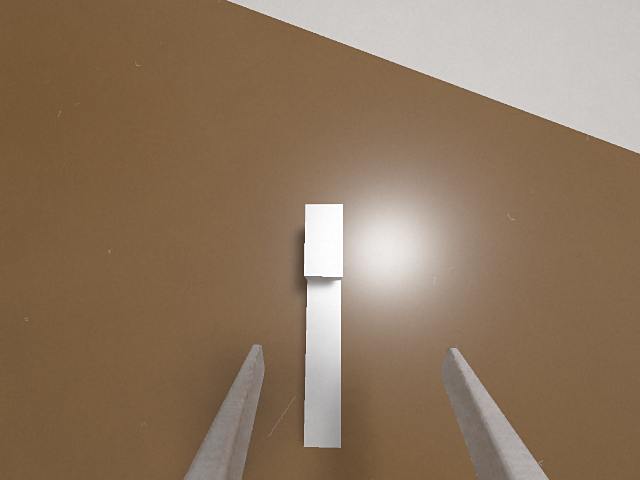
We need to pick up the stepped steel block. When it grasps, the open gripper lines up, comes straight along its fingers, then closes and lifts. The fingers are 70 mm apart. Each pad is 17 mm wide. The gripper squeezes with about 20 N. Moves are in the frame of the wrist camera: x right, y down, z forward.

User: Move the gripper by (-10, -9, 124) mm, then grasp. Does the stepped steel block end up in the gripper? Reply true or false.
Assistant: true
